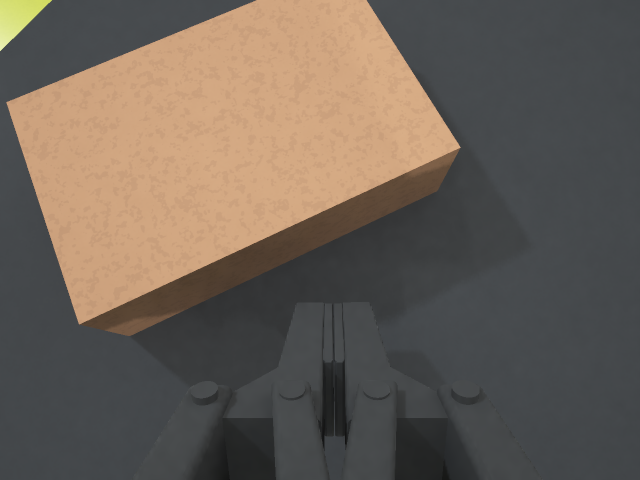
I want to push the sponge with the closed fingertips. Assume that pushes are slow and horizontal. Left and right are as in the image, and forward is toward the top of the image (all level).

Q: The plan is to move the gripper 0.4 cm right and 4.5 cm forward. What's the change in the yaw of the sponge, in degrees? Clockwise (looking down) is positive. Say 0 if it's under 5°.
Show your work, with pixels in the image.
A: The push goes from (333, 337) to (344, 172).
In the image, it goes mostly up.
The center of mass is at (237, 149). Projected to the push's height, it's at (239, 156).
The push's line passes right of the center of mass.
Pushing up, right of the center of mass, turns it counterclockwise.
Answer: -23
